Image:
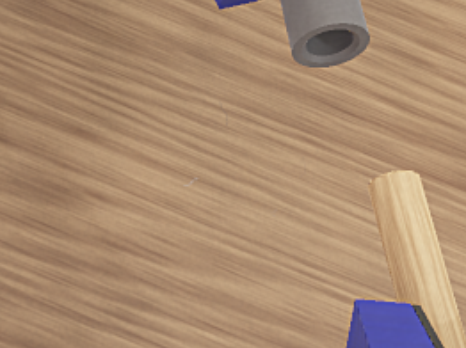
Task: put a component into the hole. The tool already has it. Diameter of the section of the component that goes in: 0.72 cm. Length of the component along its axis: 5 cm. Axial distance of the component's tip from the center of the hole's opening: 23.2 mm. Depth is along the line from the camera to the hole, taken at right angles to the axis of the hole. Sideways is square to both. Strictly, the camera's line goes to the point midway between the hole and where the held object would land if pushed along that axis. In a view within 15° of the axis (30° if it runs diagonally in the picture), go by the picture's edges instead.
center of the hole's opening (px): (330, 46)
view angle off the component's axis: 72.8°
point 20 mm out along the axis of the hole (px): (358, 161)
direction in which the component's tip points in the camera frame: [-0.12, -0.91, 0.40]
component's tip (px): (392, 178)
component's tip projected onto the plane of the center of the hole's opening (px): (356, 43)
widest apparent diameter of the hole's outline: 50 px
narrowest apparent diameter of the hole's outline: 25 px
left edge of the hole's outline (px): (306, 52)
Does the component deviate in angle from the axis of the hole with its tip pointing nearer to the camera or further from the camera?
nearer
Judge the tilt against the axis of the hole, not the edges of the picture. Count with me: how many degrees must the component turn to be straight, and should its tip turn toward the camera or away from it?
6.1 degrees, away from the camera.
